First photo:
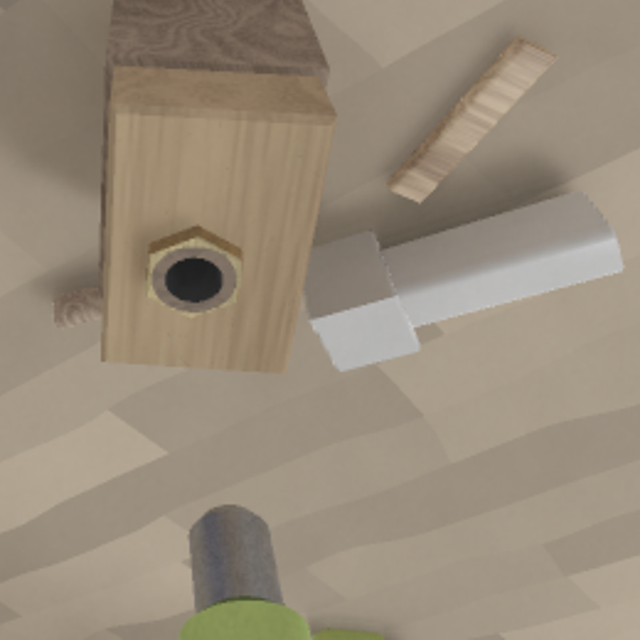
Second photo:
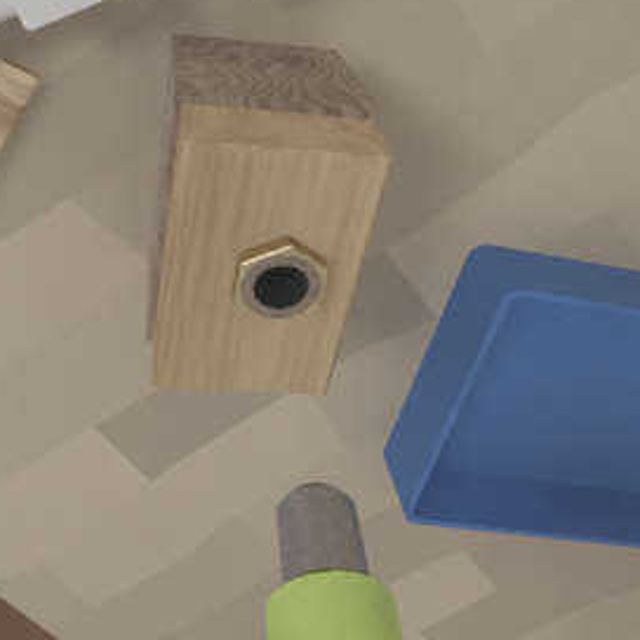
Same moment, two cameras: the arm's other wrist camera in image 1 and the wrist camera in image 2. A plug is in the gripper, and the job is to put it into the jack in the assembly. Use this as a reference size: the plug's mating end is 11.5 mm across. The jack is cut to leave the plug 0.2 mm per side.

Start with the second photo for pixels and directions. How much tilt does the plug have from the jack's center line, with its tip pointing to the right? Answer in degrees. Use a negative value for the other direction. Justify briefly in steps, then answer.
Tip at (314, 499)
10 mm back along its center line: (325, 575)
If it were straight, that would be at (329, 574)
The difference has a component of 4.0 px to the left
At about 7.51 px/mm, that's 4.0 / 7.51 = 0.5 mm
Its back end leans asin(0.5 / 10) = 3° that way, so its tip points to the right
=> 3

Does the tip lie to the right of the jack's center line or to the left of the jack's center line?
left

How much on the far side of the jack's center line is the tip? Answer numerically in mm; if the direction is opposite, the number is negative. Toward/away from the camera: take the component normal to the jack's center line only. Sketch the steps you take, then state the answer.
The second photo: tip at (314, 499), jack at (281, 287)
The first photo: tip at (227, 522), jack at (193, 280)
Let g be the gap along the axis, d the offset away from the second photo's camera, and s the offset to the right in the second photo
s ≈ -2.0 mm
In the second photo it looks 30.0 mm out along the axis: 0.69 g + 0.73 d + 0.01 s = 30.0
In the first photo it looks 33.3 mm out along the axis: 0.69 g - 0.71 d + 0.14 s = 33.3
Solving: g = 46.1 mm, d = -2.5 mm
=> -2.5

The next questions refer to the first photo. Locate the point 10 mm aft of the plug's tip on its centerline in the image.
(238, 601)

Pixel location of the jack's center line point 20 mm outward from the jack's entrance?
(199, 361)

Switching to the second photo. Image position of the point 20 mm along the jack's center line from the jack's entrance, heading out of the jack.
(298, 363)

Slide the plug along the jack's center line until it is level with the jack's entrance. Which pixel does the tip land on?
(269, 281)

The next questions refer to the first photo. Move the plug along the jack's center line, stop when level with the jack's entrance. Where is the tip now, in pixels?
(206, 287)

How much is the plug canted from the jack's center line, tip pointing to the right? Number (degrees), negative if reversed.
-3

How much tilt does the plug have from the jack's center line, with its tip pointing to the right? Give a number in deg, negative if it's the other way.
-3
